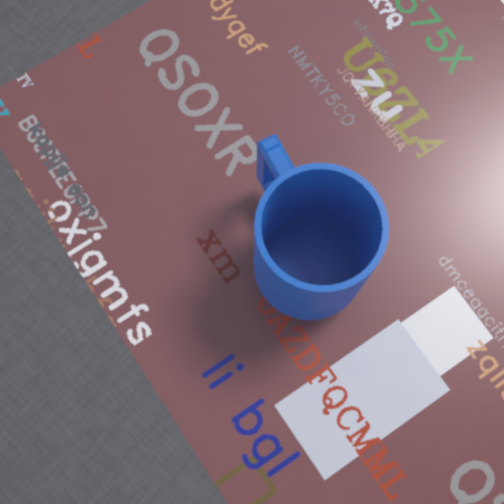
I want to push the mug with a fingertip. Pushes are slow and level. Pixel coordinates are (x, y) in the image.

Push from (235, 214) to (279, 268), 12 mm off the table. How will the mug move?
It slides, and turns counterclockwise by about 30° (seen from above).
